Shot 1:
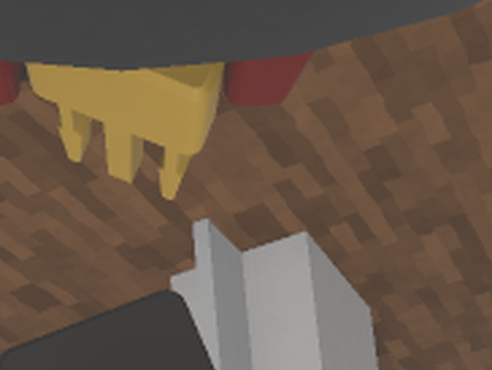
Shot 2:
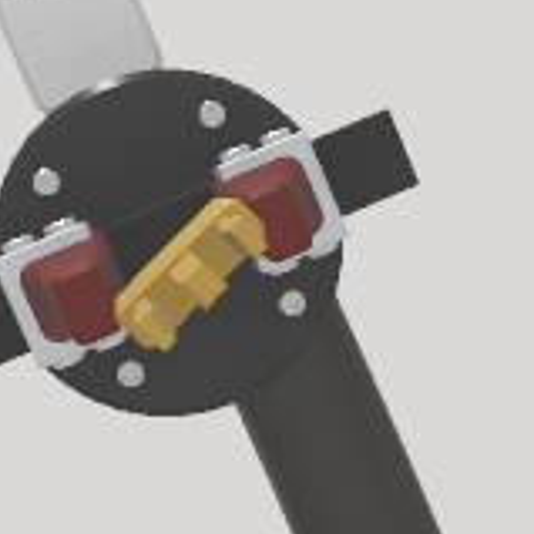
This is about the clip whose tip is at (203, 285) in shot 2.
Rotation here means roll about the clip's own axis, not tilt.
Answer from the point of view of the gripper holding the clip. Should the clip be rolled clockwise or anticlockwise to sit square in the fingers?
anticlockwise
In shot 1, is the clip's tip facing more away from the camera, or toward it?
away
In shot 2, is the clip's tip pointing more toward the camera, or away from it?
toward
